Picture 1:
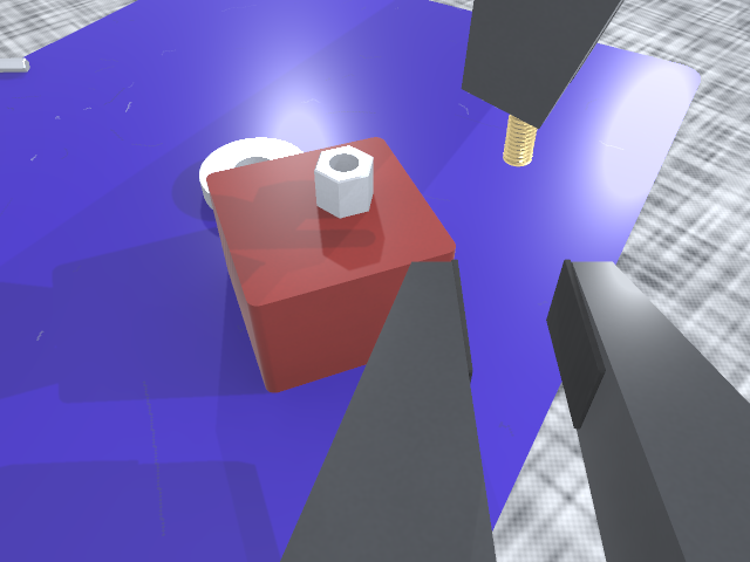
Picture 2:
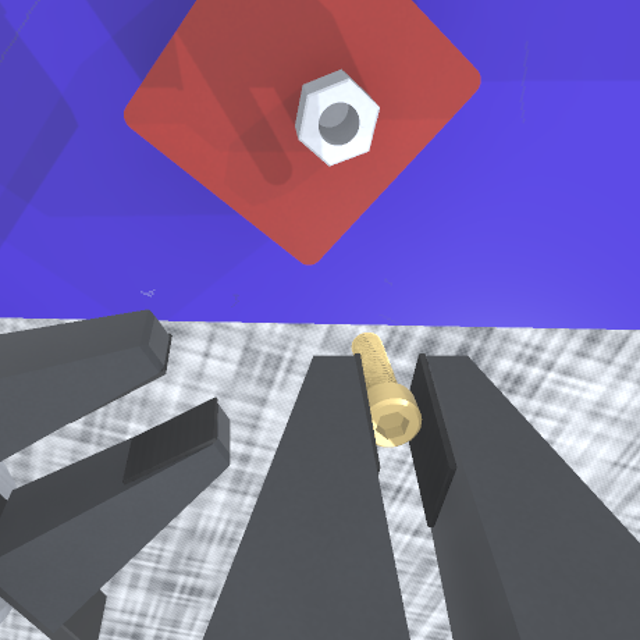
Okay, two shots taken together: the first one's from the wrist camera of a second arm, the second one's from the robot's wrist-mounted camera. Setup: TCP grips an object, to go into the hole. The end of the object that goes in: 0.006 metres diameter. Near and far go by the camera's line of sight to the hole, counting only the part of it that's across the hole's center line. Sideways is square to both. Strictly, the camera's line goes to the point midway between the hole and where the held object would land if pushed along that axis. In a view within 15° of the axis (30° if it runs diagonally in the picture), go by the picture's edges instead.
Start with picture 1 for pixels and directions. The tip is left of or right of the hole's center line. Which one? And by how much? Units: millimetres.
37 mm right
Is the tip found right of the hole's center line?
Yes
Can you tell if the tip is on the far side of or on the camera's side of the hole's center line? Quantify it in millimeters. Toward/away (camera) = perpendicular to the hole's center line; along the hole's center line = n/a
9 mm to the camera's side
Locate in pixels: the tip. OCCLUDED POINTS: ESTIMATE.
(516, 158)
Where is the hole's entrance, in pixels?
(344, 162)
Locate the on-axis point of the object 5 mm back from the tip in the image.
(520, 137)
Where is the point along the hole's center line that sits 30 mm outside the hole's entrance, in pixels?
(339, 37)
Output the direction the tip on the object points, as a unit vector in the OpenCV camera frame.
[0.03, 0.69, 0.73]
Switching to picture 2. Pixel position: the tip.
(366, 345)
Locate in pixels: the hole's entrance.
(339, 124)
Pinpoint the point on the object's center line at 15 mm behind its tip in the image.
(379, 387)
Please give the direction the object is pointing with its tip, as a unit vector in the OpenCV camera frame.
[0.00, -0.51, 0.86]
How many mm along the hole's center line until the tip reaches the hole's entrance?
11 mm
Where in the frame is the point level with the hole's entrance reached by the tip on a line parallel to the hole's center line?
(358, 319)
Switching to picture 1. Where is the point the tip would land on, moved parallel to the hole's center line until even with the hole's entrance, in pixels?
(508, 198)
